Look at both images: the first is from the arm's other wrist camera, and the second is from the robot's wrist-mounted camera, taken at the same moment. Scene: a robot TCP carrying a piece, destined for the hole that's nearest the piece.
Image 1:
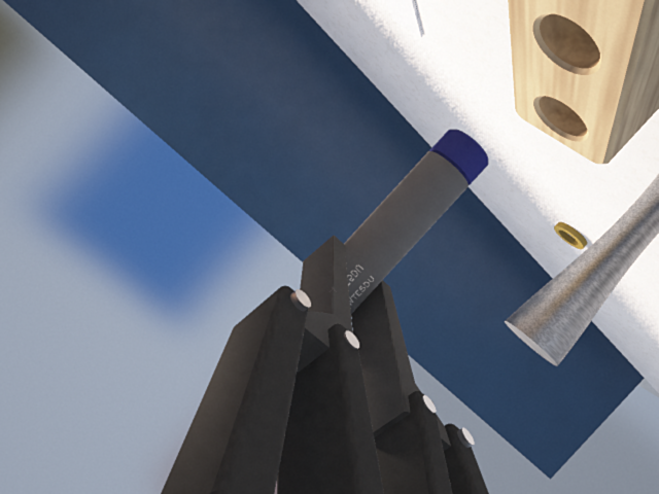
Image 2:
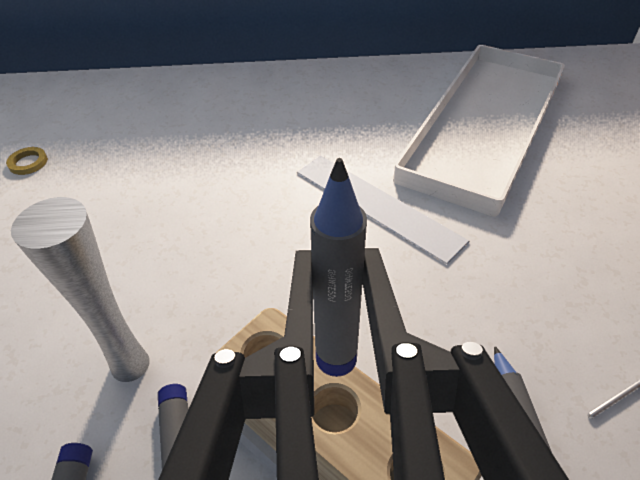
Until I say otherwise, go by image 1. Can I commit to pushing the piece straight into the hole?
Yes. It's lined up and straight, so push it straight in.
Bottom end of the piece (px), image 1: (469,145)
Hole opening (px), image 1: (565,45)
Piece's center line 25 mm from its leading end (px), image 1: (416,204)
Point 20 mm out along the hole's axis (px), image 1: (522,92)
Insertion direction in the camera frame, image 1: [0.68, -0.74, -0.01]
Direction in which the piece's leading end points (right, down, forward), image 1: [0.68, -0.74, -0.01]
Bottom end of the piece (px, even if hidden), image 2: (336,359)
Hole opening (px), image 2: (334,407)
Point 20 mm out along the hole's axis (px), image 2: (334,387)
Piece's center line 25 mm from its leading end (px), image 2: (336,324)
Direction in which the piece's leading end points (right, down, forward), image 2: [0.02, 0.67, 0.74]
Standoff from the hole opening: 42.9 mm
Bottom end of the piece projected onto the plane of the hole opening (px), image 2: (335,405)
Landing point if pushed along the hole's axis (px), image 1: (562,44)
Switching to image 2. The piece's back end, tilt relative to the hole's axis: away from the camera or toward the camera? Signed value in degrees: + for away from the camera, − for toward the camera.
0
